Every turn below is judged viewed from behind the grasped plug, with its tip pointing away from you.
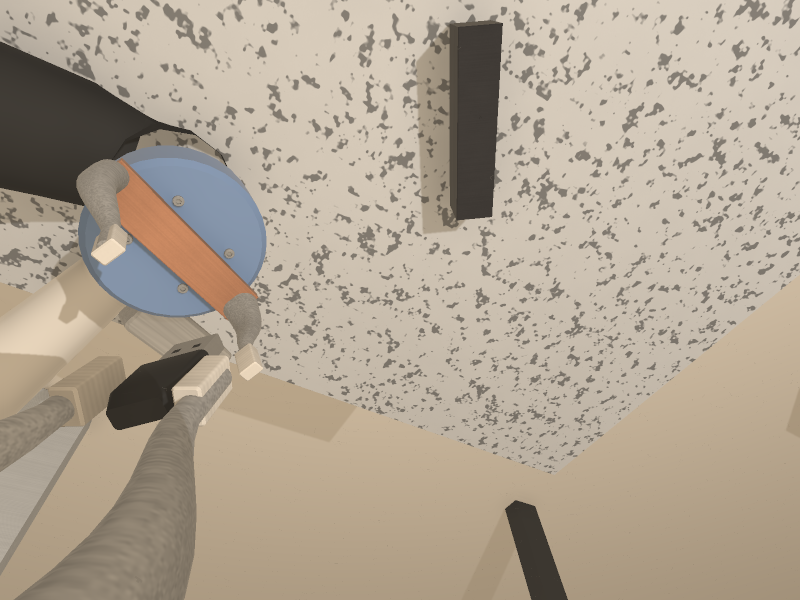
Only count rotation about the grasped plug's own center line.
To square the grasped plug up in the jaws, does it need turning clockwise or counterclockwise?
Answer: clockwise
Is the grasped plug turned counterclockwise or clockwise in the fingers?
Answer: counterclockwise
